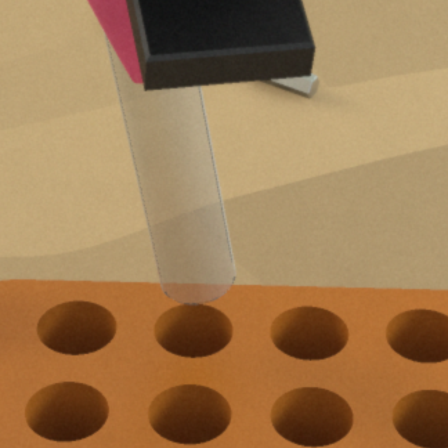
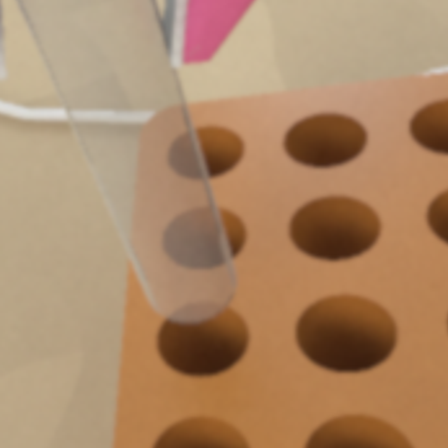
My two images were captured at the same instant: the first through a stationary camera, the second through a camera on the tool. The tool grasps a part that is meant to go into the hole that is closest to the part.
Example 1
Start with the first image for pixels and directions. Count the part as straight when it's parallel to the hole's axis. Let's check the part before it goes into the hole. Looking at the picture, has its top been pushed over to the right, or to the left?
Left
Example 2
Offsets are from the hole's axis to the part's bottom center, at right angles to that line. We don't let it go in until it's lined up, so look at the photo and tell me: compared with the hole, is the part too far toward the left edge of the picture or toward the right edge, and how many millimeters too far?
Toward the right edge, 0.9 mm
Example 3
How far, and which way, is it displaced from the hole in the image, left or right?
0.9 mm right
